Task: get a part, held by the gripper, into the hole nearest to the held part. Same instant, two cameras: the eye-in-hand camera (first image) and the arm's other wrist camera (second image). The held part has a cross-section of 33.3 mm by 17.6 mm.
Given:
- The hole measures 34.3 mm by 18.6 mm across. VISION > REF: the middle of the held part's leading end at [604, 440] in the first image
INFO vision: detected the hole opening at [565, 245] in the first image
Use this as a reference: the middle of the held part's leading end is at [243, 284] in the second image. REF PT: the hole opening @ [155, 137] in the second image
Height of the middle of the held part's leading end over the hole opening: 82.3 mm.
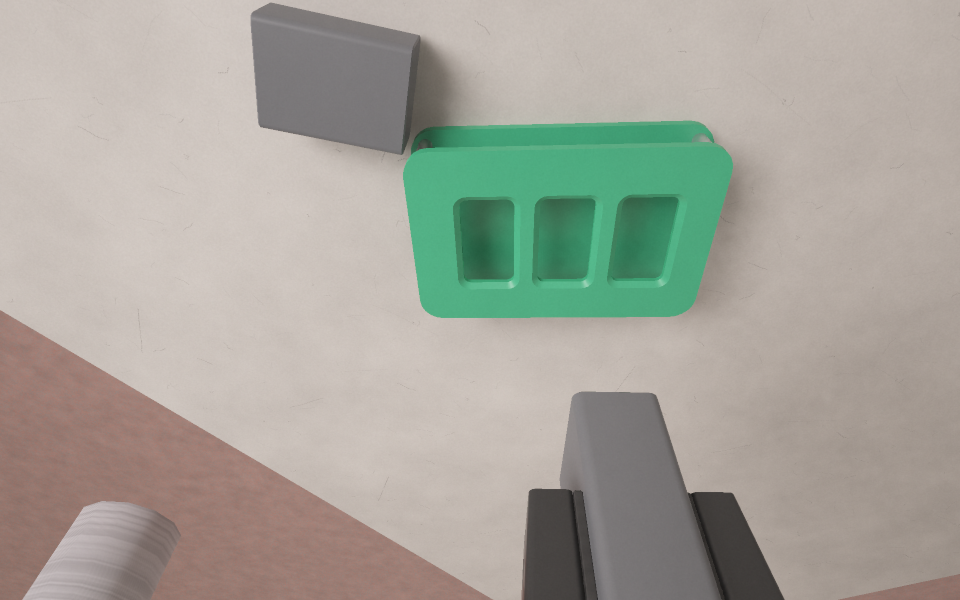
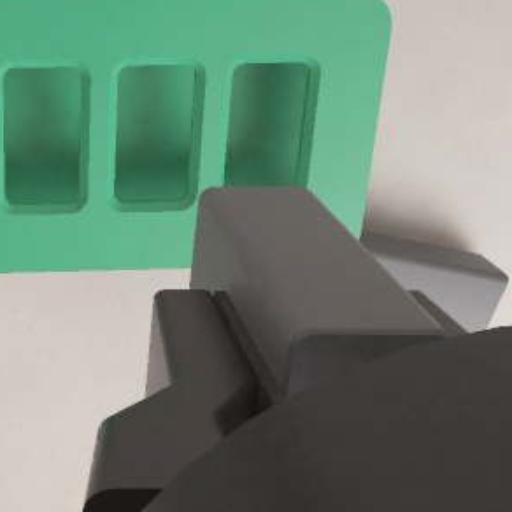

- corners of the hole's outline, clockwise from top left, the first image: [540, 201], [597, 200], [587, 284], [537, 284]
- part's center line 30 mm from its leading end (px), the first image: [631, 579]
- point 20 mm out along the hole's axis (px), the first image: [571, 279]
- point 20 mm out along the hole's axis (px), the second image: [171, 162]
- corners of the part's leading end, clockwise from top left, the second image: [201, 188], [311, 188], [281, 372], [182, 372]
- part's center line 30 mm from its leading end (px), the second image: [304, 385]
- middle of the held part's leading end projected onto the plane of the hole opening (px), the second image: [151, 141]
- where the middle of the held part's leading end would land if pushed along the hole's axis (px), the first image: [568, 242]
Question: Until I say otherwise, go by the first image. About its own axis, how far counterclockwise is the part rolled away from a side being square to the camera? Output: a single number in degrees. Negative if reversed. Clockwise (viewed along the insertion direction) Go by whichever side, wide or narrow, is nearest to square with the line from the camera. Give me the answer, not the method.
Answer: -15
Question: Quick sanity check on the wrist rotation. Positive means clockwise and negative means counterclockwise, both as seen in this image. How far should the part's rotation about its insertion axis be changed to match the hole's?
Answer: -2°
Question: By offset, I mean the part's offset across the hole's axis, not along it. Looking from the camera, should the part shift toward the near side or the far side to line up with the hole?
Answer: Far side
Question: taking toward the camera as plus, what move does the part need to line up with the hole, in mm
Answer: -0.7 mm
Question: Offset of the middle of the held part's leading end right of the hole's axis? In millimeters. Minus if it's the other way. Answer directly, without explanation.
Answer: +1.0
